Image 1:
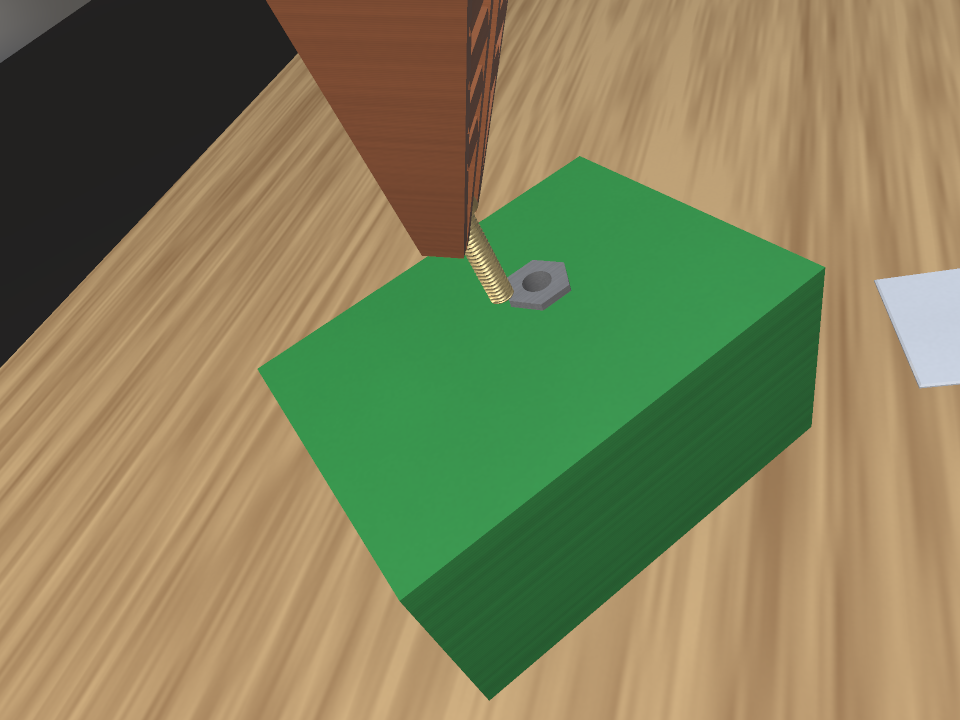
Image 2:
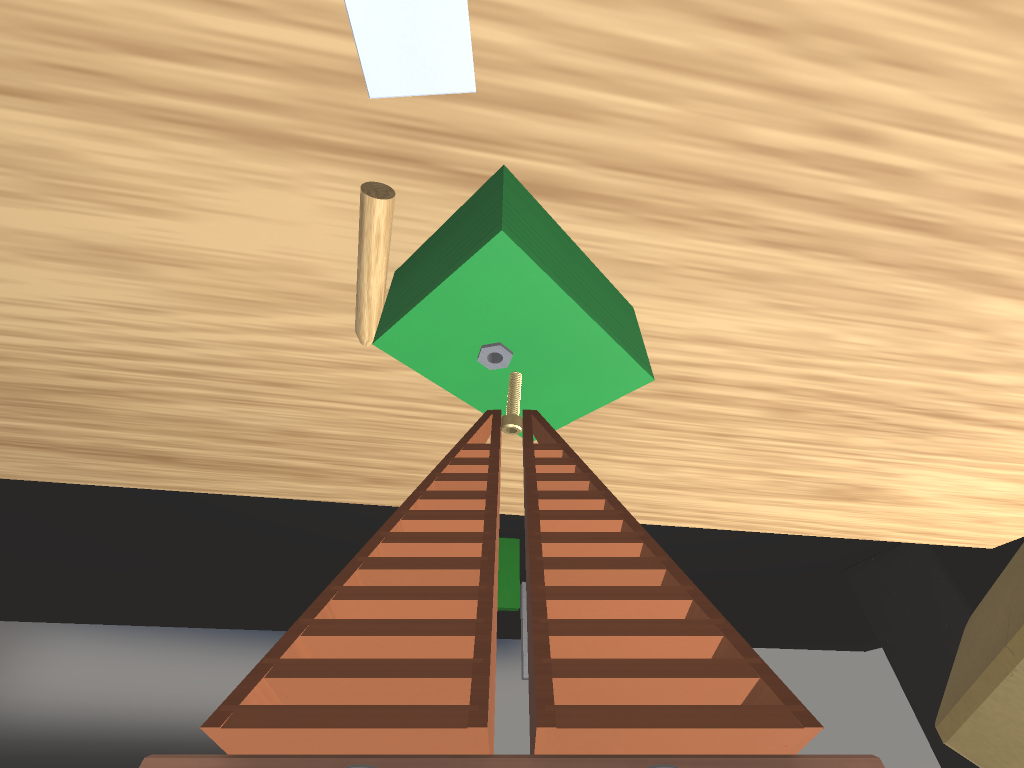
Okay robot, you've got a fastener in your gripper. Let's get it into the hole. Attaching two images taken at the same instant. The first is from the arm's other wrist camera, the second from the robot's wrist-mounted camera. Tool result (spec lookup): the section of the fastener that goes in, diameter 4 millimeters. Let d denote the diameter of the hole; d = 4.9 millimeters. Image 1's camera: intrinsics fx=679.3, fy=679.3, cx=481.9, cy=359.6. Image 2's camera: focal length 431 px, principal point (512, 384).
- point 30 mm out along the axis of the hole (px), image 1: (483, 110)
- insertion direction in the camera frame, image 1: [0.29, 0.66, 0.70]
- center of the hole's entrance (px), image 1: (536, 281)
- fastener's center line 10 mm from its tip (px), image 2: (513, 402)

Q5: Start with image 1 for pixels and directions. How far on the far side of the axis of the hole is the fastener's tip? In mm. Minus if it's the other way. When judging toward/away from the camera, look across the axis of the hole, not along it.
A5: -4.8
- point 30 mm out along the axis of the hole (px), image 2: (491, 439)
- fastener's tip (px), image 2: (515, 374)
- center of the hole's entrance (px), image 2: (494, 358)

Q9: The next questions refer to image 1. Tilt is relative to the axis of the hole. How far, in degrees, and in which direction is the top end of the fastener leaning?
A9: 7° to the left

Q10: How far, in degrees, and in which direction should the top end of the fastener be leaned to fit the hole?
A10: 7° to the right
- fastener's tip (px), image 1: (502, 296)
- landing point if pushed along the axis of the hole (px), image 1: (508, 312)
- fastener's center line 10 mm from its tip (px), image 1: (474, 244)

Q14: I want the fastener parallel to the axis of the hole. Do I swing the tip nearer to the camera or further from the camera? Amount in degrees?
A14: 7° further
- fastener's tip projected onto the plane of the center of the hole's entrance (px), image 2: (515, 366)

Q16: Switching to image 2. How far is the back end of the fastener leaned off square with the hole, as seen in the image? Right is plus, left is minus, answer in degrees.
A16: -4°

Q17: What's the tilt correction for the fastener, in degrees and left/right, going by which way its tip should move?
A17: 4° left
